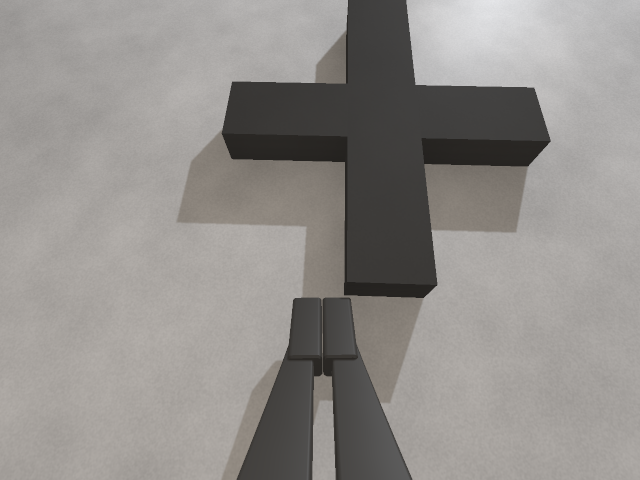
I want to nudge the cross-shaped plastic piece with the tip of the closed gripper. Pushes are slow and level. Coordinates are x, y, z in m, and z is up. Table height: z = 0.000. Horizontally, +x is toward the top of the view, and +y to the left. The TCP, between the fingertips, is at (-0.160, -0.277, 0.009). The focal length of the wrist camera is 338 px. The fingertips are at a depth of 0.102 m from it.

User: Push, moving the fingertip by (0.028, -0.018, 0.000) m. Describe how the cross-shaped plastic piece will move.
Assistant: It slides, and turns counterclockwise by about 10° (seen from above).
